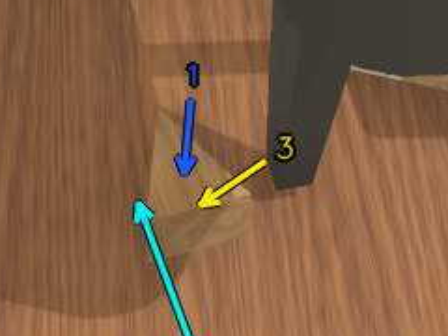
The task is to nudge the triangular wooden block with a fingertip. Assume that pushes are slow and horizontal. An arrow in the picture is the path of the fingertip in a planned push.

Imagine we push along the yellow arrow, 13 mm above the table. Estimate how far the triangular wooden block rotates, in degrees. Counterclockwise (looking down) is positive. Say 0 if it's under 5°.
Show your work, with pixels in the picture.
The push goes from (263, 162) to (201, 204).
In the picture, it goes mostly left.
The center of mass is at (183, 195).
The push's line passes below the center of mass.
Pushing left, below the center of mass, turns it clockwise.
Answer: -30
